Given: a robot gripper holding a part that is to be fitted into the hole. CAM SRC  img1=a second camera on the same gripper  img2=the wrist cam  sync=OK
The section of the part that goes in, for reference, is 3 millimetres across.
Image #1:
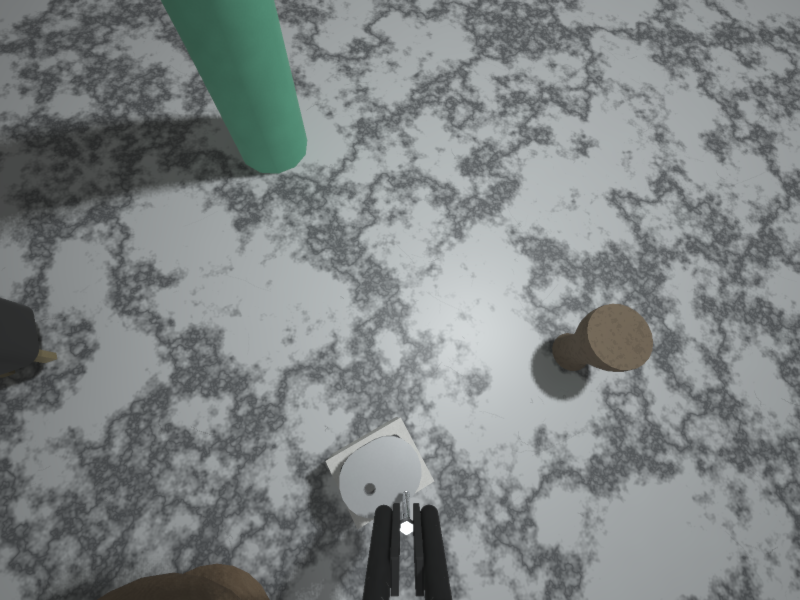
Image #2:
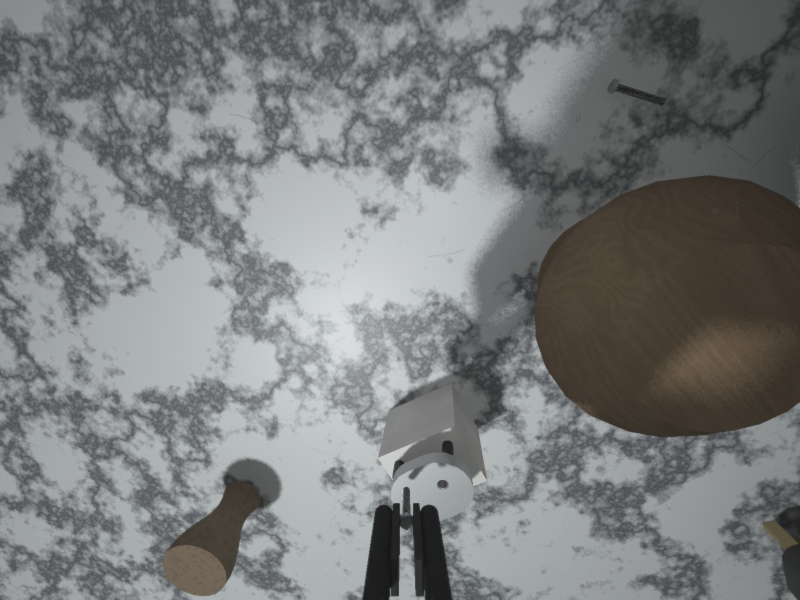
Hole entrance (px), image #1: [369, 489]
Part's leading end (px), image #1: [406, 493]
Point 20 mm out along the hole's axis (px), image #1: [369, 499]
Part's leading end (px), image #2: [406, 489]
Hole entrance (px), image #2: [442, 484]
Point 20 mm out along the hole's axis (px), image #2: [443, 524]
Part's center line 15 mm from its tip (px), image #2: [406, 509]
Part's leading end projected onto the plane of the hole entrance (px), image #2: [407, 480]
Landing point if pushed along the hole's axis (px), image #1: [405, 491]
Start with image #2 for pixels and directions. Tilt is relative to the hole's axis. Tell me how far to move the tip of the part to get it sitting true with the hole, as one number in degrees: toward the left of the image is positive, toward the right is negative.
-4.3°
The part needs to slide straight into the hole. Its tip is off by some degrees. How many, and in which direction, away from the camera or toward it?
16.6 degrees, away from the camera.
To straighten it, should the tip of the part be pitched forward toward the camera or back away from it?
The tip should be pitched forward toward the camera.
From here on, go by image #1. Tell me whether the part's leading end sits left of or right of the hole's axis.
Right
